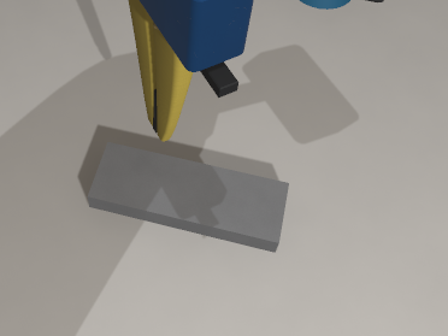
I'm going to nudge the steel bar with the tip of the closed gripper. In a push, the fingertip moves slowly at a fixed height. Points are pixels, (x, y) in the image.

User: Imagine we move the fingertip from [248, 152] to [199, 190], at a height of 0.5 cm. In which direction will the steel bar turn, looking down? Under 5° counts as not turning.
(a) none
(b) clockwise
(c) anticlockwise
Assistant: b
